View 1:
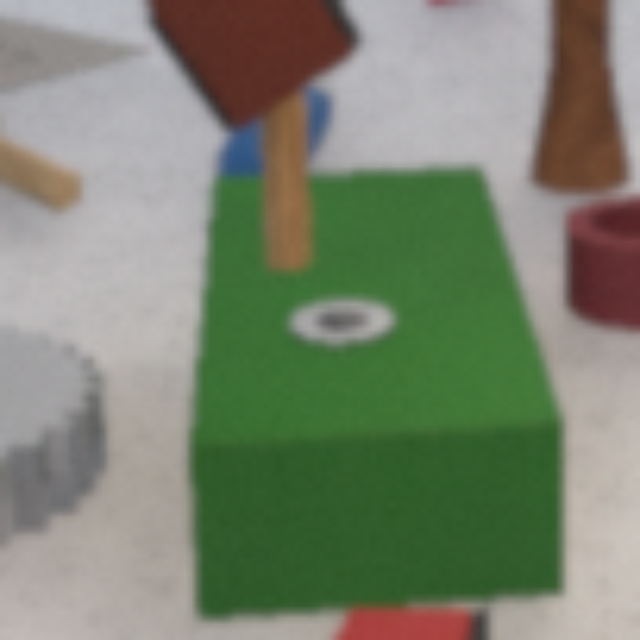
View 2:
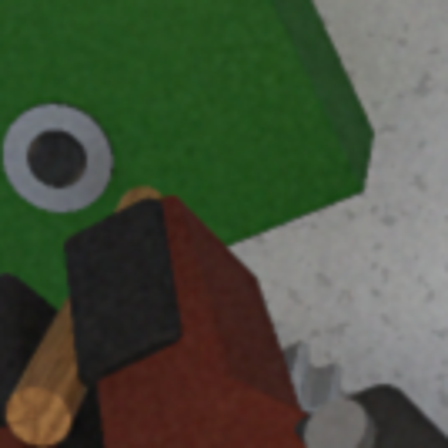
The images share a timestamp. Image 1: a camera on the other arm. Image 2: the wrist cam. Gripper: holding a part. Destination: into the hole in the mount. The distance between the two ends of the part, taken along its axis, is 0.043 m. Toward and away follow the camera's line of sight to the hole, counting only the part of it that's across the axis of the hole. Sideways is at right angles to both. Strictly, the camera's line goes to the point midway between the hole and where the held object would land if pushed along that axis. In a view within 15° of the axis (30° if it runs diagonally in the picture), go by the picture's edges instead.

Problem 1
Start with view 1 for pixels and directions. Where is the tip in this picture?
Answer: [288, 262]

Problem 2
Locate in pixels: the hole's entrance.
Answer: [342, 320]

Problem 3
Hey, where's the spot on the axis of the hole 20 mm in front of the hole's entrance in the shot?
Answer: [337, 159]

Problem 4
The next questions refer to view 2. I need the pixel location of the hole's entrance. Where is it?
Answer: [56, 159]

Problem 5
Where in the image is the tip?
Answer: [144, 210]

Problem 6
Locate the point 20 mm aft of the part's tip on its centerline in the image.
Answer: [102, 291]

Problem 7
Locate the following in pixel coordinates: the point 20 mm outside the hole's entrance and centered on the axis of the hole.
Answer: [7, 227]

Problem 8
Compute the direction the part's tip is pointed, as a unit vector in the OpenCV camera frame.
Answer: [0.13, -0.42, 0.90]

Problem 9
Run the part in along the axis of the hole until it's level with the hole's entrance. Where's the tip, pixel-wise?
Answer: [164, 171]

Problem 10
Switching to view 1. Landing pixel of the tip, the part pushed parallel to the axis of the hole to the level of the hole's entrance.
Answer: [292, 357]
